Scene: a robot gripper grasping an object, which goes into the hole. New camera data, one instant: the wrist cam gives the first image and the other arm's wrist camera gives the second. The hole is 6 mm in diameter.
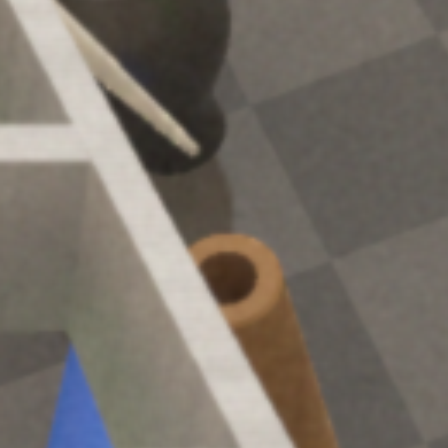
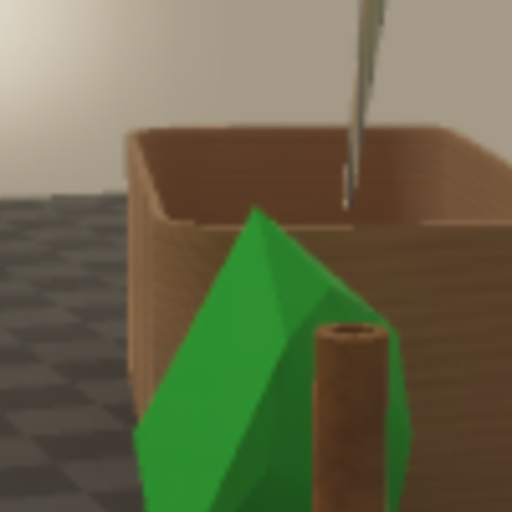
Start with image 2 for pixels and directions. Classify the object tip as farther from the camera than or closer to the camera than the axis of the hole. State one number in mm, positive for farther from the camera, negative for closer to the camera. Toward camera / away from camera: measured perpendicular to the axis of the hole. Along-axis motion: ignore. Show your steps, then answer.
Image 2: tip at [347, 206], hole at [352, 329]
Image 1: tip at [194, 150], hole at [225, 278]
Let g be the gap along the axis, d the offset away from image 2's camera, and s the offset to the right in image 2
s ≈ -1.0 mm
In image 2 it looks 17.1 mm out along the axis: 0.98 g + 0.2 d = 17.1
In image 1 it looks 1.0 mm across the axis (right is positive): 0.95 d - 0.31 s = 1.0
Solving: g = 17.3 mm, d = 0.7 mm
Answer: 0.7
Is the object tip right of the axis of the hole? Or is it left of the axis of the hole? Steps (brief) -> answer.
Tip at [347, 206], hole at [352, 329]
Gap along the axis ≈ 17.3 mm
Pushed straight in, it lands at [345, 328]
Its miss has a component of 6.9 px left
Scale that way ≈ 7.18 px/mm
Offset = 6.9 / 7.18 = 1.0 mm
Answer: Left
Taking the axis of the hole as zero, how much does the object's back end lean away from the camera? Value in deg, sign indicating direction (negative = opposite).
-21
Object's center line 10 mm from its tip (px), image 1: [131, 93]
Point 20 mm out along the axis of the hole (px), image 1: [178, 140]
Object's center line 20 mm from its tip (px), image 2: [363, 74]
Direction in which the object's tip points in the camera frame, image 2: [-0.04, 0.82, 0.57]
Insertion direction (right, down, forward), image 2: [0.01, 0.97, 0.24]
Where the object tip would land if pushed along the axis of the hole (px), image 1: [233, 269]
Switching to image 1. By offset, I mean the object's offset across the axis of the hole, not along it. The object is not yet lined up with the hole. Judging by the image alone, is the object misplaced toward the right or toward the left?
Toward the right
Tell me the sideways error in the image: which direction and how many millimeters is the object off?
Right, 1.0 mm
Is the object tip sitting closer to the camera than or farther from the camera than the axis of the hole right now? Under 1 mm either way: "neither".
neither
